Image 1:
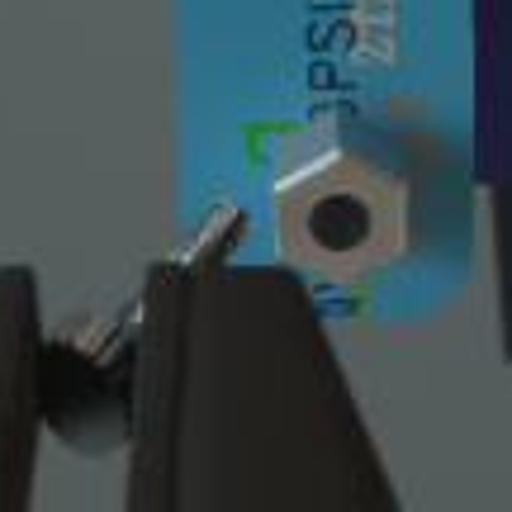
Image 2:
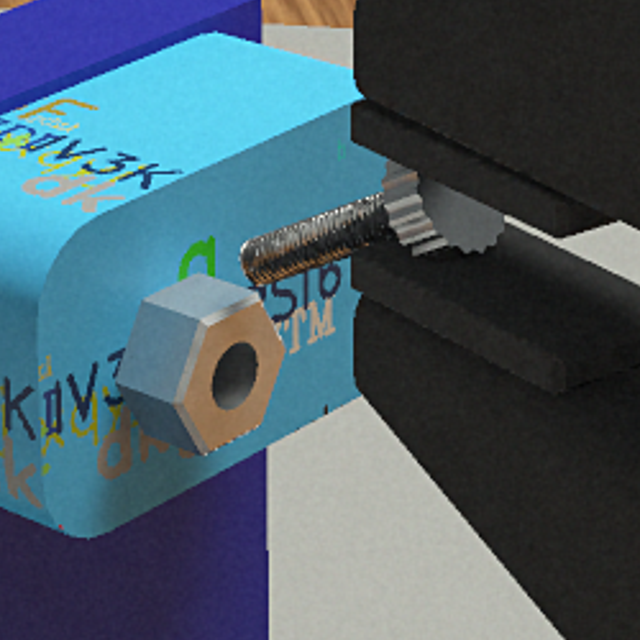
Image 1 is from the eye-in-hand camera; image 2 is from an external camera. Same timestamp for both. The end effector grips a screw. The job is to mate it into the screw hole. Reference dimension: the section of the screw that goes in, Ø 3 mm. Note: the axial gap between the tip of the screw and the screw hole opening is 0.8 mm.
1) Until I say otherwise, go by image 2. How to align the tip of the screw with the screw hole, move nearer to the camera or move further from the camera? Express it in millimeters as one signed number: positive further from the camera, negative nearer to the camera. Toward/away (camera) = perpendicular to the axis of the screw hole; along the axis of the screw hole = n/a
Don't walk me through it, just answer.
3
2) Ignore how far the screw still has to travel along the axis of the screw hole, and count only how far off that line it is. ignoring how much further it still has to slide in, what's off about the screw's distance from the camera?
it's too close
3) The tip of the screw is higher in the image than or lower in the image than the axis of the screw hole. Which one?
Higher
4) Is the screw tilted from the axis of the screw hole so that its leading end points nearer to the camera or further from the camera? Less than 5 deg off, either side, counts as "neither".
Further
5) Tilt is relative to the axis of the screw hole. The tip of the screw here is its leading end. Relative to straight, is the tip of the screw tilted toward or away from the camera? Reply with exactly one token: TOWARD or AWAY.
AWAY
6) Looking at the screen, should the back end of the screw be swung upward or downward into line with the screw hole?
downward
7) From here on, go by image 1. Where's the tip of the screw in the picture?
(232,218)
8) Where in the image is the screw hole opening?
(339,222)
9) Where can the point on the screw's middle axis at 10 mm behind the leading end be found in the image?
(147,317)
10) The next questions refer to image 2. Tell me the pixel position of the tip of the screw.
(256,263)
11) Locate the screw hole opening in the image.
(234,376)
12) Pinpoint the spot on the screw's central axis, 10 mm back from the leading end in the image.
(373,221)
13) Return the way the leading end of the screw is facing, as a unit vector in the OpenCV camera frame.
[-0.61, 0.24, 0.75]
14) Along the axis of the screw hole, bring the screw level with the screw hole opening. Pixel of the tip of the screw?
(246,259)
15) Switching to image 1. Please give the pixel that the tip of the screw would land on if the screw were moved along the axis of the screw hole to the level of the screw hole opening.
(232,210)
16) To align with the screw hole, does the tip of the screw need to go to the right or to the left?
Right
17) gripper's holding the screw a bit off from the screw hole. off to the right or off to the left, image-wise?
to the left
